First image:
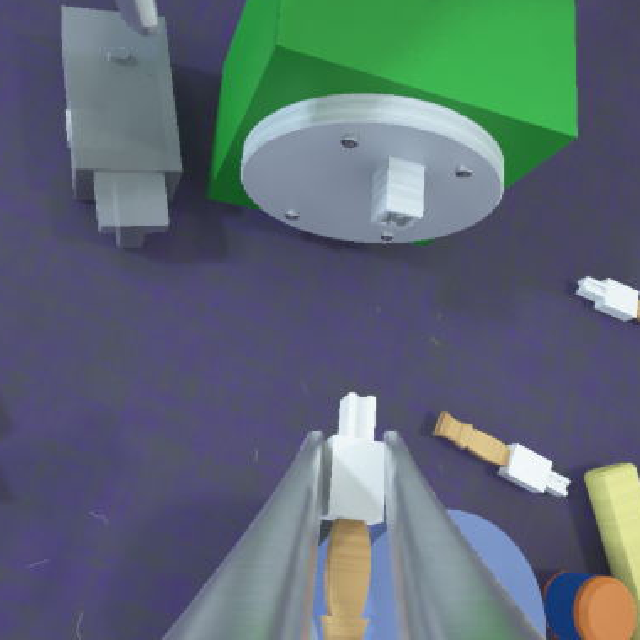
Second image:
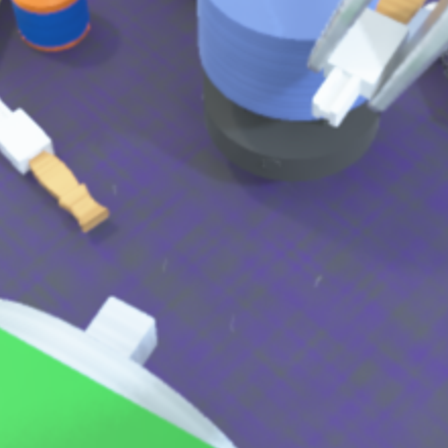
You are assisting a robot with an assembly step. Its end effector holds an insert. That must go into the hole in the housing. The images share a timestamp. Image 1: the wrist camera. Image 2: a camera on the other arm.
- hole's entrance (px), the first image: (396, 220)
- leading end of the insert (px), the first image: (357, 398)
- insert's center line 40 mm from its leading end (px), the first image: (344, 609)
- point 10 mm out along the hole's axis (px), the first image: (394, 257)
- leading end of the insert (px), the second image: (324, 114)
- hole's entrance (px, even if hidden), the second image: (135, 318)
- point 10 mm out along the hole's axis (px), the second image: (162, 279)
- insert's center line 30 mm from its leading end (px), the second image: (398, 5)
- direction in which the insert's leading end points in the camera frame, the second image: [-0.55, 0.78, -0.31]
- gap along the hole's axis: 50 mm
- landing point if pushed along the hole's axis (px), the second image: (196, 308)
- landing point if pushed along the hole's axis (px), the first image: (371, 177)
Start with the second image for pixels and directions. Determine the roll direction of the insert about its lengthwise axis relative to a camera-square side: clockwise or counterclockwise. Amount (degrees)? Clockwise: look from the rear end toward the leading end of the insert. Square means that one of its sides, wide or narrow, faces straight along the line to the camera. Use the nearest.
Hard to tell from this view: somewhere between 43° clockwise and 9° clockwise. I'd look again from closer, or from another side.
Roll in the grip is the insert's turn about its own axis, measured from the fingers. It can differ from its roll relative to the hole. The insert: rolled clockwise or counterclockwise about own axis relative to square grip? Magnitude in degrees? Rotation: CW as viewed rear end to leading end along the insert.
Unclear from this view: somewhere between 36° clockwise and 2° clockwise. I'd look again from closer, or from another side.
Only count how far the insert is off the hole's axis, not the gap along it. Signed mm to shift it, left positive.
8 mm
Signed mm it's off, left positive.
-8 mm
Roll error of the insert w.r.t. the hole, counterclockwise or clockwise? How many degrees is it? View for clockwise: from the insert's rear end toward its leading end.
Unclear from this view: probably between 3° clockwise and 31° counterclockwise. I'd look again from closer, or from another side.
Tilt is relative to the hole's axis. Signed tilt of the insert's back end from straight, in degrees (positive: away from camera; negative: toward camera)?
-9°
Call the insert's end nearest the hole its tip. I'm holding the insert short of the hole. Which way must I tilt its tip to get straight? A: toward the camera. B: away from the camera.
A
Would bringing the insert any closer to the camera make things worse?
Yes
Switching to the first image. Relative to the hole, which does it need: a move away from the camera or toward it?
away
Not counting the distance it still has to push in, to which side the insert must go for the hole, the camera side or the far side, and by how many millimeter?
To the far side, 22 mm.
